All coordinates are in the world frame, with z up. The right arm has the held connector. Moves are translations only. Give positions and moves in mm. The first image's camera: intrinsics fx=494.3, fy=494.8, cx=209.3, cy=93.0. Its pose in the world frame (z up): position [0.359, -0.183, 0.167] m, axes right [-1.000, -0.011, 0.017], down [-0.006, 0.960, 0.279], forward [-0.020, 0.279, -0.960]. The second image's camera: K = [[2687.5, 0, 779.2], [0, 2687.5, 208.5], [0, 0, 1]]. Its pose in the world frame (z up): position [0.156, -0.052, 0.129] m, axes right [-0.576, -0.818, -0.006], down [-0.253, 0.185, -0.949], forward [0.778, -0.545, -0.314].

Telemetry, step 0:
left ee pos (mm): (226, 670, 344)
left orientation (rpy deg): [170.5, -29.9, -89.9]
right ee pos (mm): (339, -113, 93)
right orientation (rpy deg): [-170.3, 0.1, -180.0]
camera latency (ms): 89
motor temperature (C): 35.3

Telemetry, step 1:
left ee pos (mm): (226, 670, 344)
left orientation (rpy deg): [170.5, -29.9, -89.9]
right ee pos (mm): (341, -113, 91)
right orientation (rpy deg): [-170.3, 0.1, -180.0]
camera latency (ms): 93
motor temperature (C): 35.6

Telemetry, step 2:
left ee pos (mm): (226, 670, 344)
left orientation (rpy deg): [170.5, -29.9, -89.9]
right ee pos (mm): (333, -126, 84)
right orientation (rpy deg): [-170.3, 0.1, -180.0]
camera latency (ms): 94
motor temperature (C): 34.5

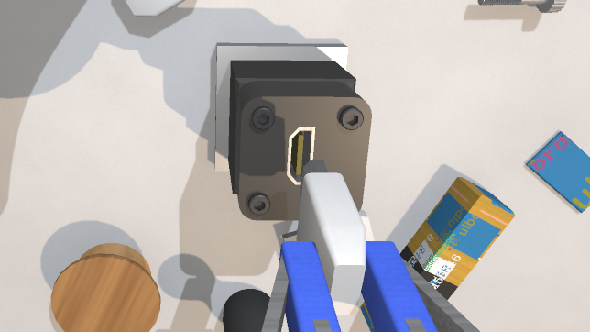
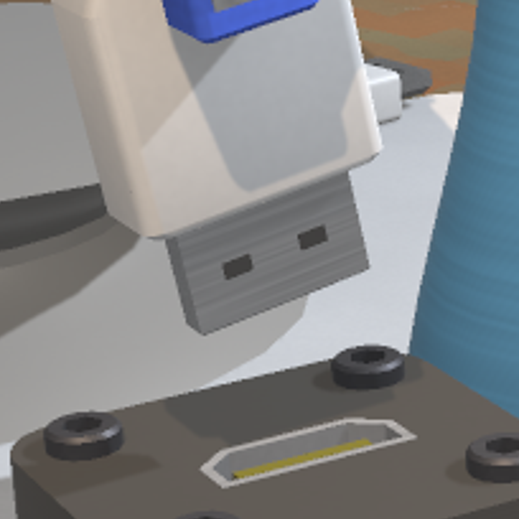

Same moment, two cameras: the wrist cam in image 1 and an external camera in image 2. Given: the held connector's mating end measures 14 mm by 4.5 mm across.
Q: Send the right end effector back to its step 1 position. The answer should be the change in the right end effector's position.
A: (8, 13, 7)
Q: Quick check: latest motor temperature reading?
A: 34.5 C
